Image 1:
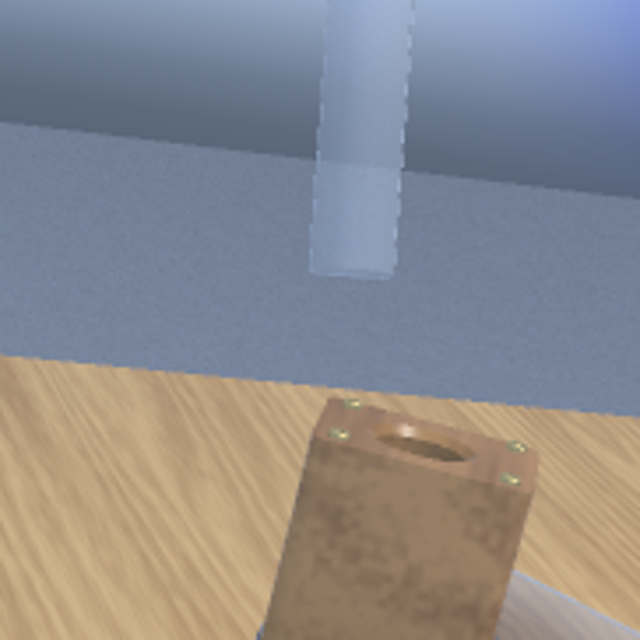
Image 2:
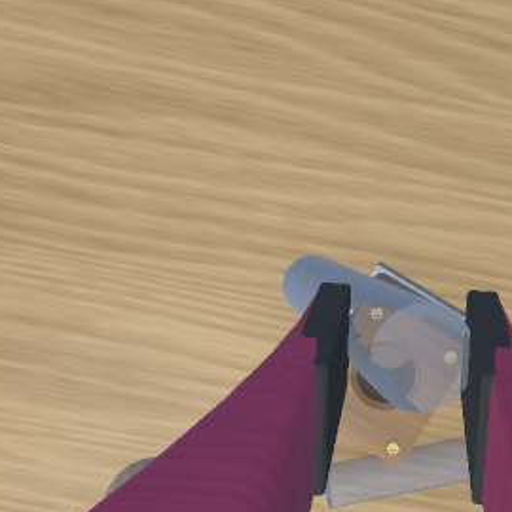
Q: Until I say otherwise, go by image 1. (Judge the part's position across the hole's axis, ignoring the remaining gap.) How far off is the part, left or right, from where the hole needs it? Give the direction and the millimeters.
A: 22.8 mm left
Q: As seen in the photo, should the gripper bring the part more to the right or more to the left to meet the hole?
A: It should bring it more to the right.
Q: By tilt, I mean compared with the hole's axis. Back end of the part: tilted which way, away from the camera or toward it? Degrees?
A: Away from the camera, 14°
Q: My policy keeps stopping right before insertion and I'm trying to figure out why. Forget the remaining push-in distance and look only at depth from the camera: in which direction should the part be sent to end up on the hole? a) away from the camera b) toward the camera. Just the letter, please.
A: a
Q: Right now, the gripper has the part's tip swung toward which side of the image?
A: Right
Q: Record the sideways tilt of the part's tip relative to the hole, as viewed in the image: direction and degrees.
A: Right, 10°
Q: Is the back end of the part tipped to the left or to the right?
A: left
